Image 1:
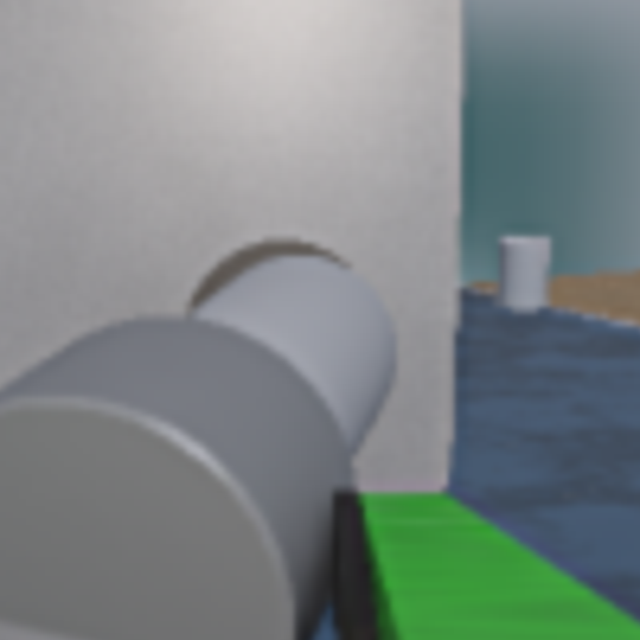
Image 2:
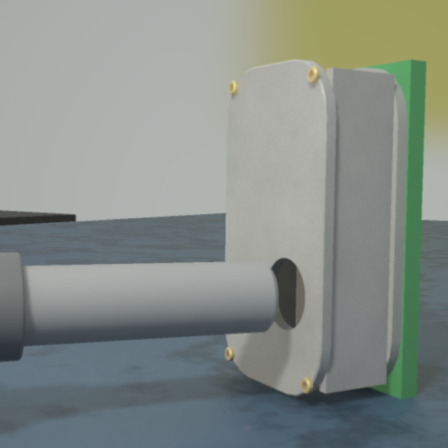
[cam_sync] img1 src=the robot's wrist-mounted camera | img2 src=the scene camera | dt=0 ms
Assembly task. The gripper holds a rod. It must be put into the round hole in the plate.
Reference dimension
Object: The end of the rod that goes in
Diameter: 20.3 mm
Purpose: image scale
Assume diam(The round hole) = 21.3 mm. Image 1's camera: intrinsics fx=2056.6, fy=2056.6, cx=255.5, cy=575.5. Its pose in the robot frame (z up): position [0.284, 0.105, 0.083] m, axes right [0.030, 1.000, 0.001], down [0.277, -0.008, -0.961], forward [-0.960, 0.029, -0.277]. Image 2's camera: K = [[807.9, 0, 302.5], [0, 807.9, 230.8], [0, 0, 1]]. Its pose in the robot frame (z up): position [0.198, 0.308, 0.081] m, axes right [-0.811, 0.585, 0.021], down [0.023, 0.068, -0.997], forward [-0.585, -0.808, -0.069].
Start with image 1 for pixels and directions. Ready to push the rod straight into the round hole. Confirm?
Not yet. Tilt the rod's back end 9 deg to the right, pivoting on its tip. Move the rod 2.1 mm to the left. Then guide it straight in.
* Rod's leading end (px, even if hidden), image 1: [302, 350]
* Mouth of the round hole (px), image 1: [282, 339]
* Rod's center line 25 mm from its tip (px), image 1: [264, 394]
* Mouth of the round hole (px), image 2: [285, 293]
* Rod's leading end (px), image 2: [266, 296]
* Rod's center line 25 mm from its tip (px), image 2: [182, 299]
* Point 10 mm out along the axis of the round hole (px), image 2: [255, 296]
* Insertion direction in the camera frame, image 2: [0.83, -0.02, 0.55]
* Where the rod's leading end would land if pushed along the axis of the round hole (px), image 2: [289, 294]
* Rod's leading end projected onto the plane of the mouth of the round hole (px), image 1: [301, 338]
